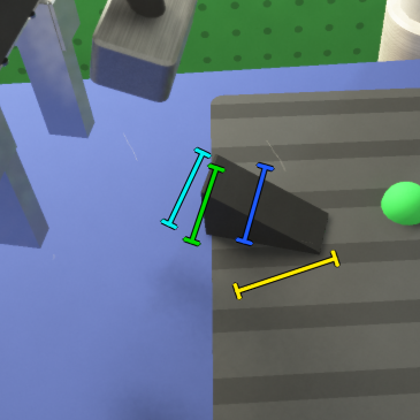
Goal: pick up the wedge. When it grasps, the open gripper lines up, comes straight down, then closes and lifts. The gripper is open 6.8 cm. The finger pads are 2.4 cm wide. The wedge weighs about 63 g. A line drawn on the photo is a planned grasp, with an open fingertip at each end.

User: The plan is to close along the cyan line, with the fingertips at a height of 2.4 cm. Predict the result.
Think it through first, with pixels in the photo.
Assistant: Open fingertips: [169, 224] and [202, 152]
Way in: clear.
Between the pads: nothing. They close 0.5 cm to the side of it.
Answer: The fingers miss it, and close on air.
